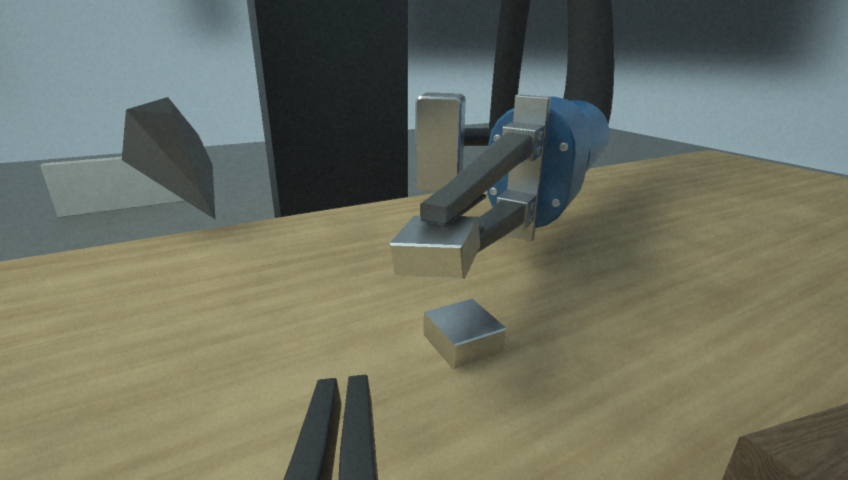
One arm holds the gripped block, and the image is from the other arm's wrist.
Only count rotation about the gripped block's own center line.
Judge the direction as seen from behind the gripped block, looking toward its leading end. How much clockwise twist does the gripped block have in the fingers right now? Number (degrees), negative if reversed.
6.5

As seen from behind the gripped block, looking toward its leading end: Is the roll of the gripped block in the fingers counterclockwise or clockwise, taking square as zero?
clockwise

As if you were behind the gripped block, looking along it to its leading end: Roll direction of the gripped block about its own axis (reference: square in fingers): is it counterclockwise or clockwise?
clockwise

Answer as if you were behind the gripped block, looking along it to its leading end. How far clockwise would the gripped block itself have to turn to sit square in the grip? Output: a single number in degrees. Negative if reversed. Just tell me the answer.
-6.5
